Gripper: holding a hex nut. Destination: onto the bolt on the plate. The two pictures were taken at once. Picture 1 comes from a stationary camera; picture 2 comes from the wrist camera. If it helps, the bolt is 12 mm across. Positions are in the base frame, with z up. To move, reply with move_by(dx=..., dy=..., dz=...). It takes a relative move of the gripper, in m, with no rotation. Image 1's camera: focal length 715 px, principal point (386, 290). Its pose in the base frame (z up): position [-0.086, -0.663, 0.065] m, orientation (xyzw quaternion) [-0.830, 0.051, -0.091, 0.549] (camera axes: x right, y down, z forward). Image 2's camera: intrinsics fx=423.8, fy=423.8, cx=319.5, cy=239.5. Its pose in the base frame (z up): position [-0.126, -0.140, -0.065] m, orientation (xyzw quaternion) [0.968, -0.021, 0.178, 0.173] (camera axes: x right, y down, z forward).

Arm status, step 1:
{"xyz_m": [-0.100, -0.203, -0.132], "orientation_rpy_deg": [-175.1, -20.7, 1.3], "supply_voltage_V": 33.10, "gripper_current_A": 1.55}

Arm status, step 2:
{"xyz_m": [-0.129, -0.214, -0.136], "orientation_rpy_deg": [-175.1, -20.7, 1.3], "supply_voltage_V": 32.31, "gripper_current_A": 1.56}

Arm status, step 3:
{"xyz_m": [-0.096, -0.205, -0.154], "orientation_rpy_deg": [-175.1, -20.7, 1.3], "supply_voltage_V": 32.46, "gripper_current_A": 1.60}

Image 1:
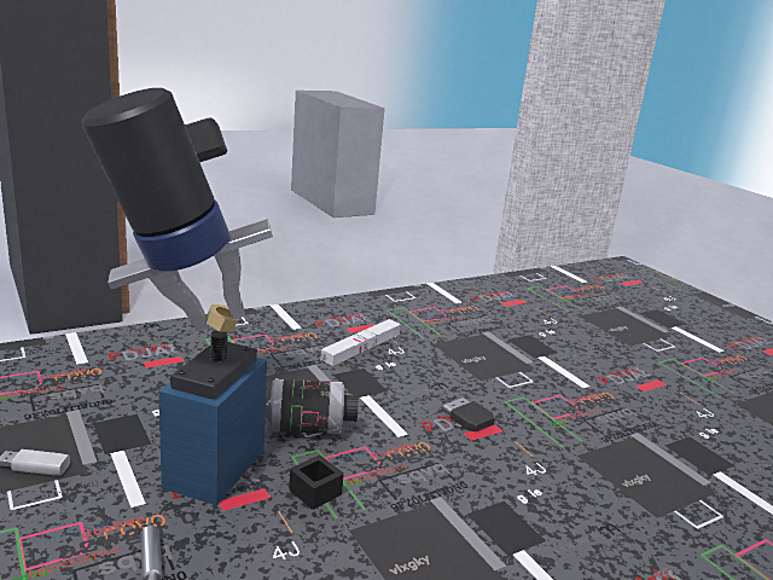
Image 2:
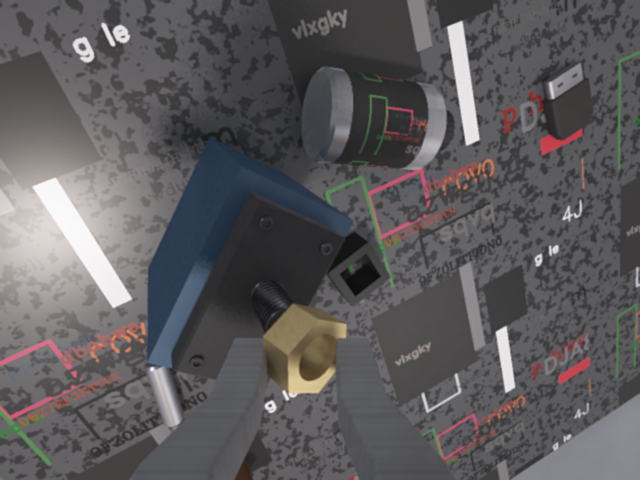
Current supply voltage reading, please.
32.46 V
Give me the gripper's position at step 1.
[-0.100, -0.203, -0.132]
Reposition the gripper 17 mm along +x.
move_by(dx=0.017, dy=0.000, dz=0.000)
